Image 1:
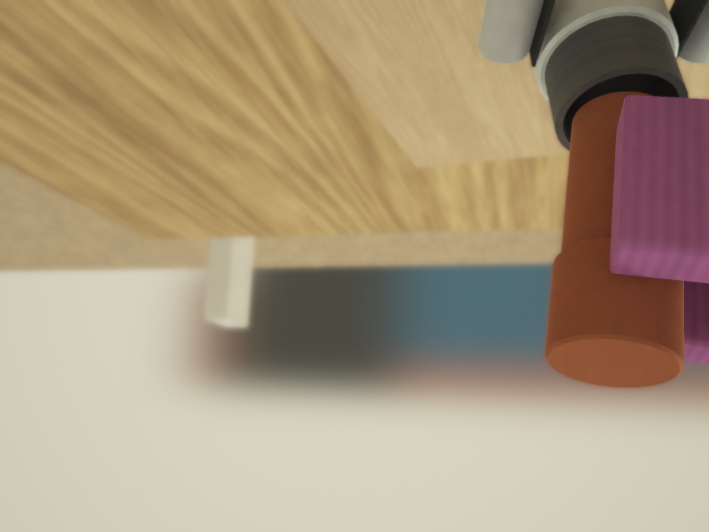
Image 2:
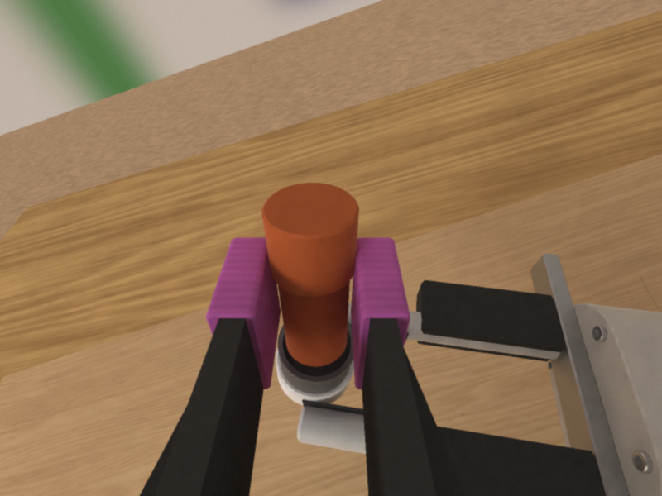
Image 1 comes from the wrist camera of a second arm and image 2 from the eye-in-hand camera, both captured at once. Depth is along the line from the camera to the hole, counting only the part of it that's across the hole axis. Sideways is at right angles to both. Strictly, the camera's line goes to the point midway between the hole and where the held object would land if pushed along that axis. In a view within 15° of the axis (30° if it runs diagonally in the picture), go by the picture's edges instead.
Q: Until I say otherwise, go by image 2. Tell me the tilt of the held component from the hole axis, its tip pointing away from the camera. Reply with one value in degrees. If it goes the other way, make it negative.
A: -12

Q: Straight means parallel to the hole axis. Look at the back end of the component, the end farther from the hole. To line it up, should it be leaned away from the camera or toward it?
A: Toward it

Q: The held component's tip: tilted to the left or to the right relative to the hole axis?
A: Right

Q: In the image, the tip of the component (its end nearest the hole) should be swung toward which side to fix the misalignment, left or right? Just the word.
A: left

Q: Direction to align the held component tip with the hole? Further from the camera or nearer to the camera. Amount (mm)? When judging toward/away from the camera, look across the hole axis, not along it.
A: 0.0 mm

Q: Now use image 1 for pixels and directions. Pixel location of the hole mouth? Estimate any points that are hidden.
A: (620, 116)

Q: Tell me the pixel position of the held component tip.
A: (622, 125)

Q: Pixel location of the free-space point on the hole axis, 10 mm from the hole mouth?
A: (632, 159)

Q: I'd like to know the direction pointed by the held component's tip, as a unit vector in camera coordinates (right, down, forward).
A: [0.20, -0.87, 0.45]

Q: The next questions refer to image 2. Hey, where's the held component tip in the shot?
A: (316, 338)

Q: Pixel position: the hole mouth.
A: (317, 341)

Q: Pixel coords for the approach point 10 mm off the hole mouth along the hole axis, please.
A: (318, 327)

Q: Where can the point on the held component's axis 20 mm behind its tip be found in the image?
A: (314, 292)

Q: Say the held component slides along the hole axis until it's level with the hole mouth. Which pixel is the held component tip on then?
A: (316, 341)

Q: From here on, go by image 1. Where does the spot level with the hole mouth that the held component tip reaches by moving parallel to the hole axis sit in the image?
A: (620, 117)
